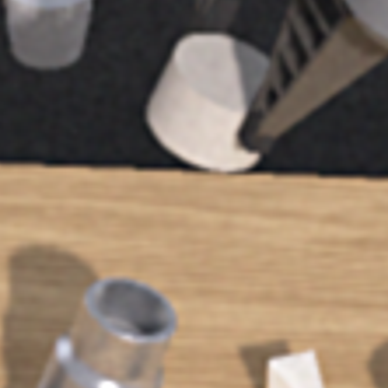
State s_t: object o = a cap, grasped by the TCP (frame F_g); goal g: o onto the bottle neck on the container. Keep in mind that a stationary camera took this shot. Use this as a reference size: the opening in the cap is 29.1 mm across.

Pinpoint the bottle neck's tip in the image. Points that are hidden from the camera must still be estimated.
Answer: (132, 308)
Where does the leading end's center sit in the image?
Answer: (203, 130)
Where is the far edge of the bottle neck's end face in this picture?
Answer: (143, 282)
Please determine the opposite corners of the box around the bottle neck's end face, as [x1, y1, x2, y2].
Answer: [88, 277, 176, 339]
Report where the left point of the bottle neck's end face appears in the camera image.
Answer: (89, 290)
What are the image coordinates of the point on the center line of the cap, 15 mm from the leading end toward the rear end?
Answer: (226, 86)
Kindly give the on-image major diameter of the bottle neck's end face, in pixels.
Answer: 93 px
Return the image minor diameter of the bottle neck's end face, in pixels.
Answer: 56 px
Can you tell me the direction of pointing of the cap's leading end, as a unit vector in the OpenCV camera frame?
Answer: [-0.31, 0.66, 0.68]
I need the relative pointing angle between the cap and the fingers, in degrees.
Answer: 0.0°
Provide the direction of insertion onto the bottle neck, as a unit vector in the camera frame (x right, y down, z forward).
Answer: [-0.26, 0.71, 0.66]
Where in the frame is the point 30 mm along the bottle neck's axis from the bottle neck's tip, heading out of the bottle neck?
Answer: (166, 225)
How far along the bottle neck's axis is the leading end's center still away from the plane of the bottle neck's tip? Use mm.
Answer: 61.2 mm
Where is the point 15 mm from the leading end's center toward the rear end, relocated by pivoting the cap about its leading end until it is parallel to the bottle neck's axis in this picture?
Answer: (222, 84)
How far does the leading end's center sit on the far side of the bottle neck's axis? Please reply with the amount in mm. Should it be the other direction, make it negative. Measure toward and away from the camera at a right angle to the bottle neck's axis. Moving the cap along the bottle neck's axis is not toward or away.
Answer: +1.5
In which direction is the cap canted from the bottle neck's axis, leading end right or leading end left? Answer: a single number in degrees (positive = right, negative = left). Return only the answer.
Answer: -4.0
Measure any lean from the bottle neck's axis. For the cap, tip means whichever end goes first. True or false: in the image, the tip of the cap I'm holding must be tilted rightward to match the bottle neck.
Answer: True
